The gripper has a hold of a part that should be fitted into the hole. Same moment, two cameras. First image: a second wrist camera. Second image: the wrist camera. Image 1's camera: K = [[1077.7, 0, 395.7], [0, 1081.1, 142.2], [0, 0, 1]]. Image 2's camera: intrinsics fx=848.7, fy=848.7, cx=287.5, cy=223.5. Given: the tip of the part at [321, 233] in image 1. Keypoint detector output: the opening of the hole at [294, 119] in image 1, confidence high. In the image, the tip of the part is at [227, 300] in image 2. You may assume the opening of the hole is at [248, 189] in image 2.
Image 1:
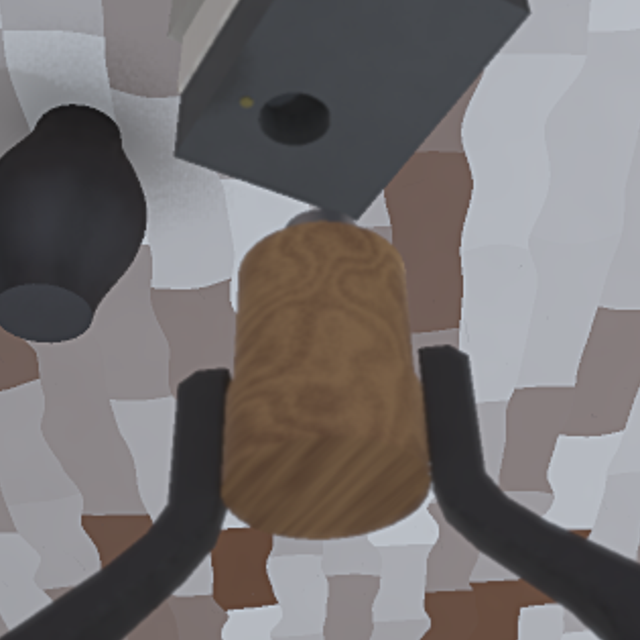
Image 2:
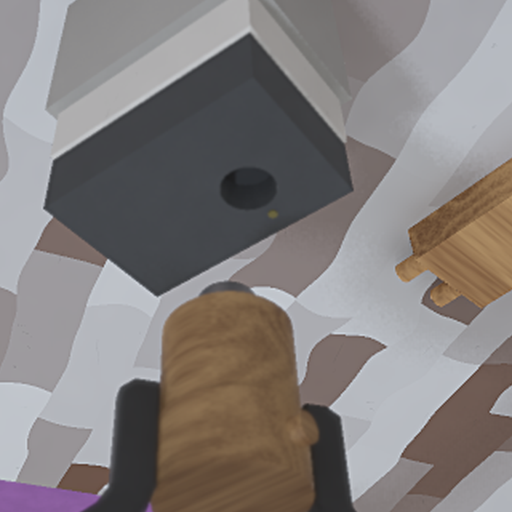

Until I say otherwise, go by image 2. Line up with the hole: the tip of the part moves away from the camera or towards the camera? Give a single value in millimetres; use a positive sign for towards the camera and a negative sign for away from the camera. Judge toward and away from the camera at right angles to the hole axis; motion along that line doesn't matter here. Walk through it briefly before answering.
Image 2: tip at [227, 300], hole at [248, 189]
Image 1: tip at [321, 233], hole at [294, 119]
Let g be the gap along the axis, d the offset away from image 2's camera, and s the offset to the right in image 2
s ≈ -5.0 mm
In image 2 it looks 20.1 mm out along the axis: 0.67 g + 0.74 d + 0.02 s = 20.1
In image 1 it looks 16.3 mm out along the axis: 0.68 g - 0.65 d + 0.33 s = 16.3
Solving: g = 28.1 mm, d = 1.8 mm
Final answer: 1.8
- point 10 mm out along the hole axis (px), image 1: [295, 163]
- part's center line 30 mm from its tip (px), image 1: [325, 418]
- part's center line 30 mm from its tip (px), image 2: [231, 445]
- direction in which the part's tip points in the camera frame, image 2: [-0.07, -0.70, 0.71]
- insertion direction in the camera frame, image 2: [-0.07, -0.70, 0.71]
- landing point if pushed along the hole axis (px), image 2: [224, 196]
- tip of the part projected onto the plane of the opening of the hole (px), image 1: [317, 101]
